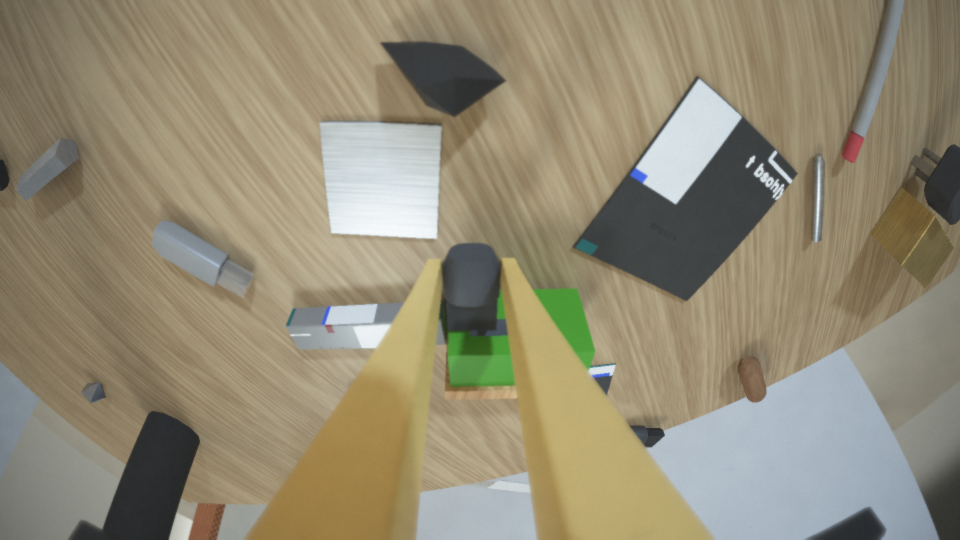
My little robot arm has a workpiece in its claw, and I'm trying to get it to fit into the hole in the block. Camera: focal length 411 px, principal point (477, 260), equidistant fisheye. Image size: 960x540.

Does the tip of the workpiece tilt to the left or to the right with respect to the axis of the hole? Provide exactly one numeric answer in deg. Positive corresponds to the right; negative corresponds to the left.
0
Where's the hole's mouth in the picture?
(494, 327)
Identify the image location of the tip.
(472, 323)
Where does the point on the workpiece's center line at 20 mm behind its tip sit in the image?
(471, 284)
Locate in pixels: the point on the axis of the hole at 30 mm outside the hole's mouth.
(496, 267)
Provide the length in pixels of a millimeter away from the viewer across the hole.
1.9
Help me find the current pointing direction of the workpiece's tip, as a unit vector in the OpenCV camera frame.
[0.00, 0.79, 0.61]
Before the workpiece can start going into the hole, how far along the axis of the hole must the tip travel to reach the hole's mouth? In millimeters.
2.6 mm
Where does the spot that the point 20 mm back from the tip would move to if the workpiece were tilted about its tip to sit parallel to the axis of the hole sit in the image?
(471, 284)
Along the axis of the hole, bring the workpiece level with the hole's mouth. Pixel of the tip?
(472, 327)
